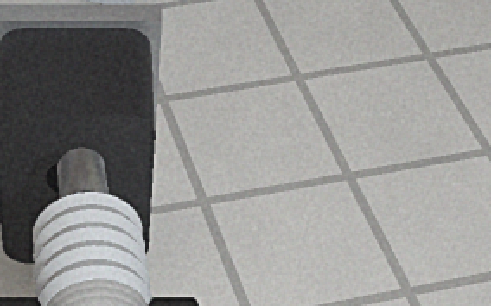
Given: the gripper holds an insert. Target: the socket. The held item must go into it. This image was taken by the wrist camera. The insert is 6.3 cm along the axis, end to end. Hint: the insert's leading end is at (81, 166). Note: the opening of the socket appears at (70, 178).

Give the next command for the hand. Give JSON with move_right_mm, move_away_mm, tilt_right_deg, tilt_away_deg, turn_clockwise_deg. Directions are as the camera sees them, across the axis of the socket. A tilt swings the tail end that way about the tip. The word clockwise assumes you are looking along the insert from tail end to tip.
{"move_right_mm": -1.8, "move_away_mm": 14.4, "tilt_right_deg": -4, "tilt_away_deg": 8, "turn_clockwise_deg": 0}
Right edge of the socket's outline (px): (95, 178)
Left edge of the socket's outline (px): (45, 178)
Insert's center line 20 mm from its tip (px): (88, 242)
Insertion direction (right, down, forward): [0.00, -0.80, 0.60]
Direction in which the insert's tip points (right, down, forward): [-0.07, -0.71, 0.70]
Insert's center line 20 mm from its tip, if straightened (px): (79, 254)
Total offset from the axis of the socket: 0.014 m
